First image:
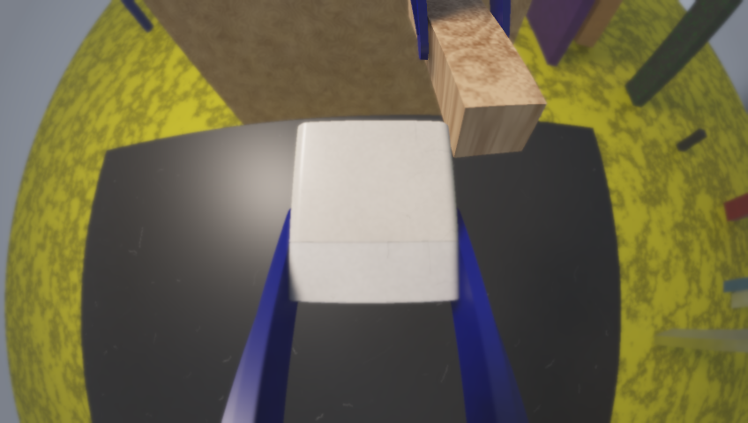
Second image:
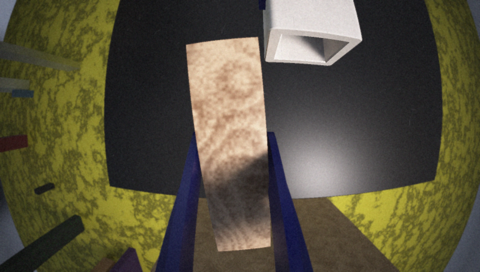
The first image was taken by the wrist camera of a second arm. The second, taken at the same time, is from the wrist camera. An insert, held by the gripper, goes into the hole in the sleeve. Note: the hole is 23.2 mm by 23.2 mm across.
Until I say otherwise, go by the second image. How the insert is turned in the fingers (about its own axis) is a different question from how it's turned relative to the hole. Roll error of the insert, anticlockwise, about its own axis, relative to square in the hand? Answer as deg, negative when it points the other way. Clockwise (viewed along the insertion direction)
0
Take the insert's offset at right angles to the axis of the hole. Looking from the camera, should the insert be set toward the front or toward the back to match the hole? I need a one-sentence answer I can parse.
It should be set toward the back.
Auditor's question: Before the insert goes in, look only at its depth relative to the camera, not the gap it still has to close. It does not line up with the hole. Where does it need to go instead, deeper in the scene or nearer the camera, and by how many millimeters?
Deeper in the scene, 9.8 mm
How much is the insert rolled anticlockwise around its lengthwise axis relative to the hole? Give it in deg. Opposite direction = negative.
-6
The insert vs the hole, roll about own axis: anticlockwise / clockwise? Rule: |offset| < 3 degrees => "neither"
clockwise
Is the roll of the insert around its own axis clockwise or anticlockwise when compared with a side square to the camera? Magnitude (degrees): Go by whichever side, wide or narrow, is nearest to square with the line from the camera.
1 degree anticlockwise
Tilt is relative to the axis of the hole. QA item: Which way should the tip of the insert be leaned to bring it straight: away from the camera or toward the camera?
The tip should be leaned 10° away from the camera.
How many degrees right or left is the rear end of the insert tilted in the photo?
4° right.
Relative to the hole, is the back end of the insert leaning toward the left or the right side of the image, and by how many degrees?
Toward the right side, 4 degrees
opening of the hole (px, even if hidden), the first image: (373, 151)
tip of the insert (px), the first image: (498, 132)
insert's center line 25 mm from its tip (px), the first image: (470, 66)
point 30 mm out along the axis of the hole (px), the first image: (372, 62)
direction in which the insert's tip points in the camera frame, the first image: [0.09, 0.92, -0.37]
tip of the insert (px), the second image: (223, 48)
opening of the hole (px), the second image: (307, 50)
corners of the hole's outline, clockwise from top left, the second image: (282, 35), (347, 42), (325, 62), (275, 59)
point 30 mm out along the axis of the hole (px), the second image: (310, 128)
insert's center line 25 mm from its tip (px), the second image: (230, 120)
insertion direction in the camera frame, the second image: [0.01, -1.00, -0.06]
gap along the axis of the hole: 2.9 mm
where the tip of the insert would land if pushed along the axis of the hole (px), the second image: (223, 41)
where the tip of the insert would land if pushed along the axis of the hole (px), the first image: (499, 142)
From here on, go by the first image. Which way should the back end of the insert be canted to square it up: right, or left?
It should be canted right.
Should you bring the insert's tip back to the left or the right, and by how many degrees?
The left, 7°
